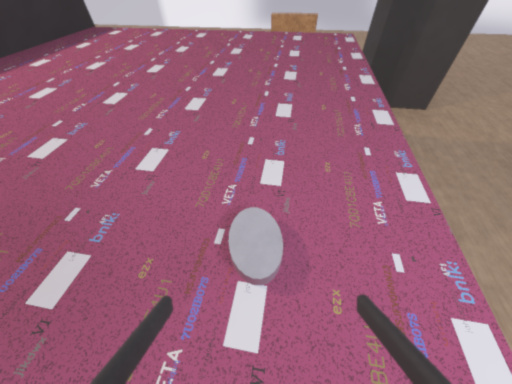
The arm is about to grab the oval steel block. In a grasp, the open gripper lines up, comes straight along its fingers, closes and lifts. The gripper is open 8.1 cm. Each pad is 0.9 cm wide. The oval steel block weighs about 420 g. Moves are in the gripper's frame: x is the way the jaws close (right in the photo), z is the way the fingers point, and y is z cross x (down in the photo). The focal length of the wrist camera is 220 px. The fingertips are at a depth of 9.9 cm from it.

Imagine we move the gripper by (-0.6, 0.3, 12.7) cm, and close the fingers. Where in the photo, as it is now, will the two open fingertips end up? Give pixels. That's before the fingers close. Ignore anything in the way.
(215, 239) and (294, 238)

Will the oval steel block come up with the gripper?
Yes

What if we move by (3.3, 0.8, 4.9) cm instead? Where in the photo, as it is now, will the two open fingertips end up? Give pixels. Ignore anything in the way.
(250, 276) and (371, 275)

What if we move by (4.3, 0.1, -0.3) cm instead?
(271, 307) and (458, 306)
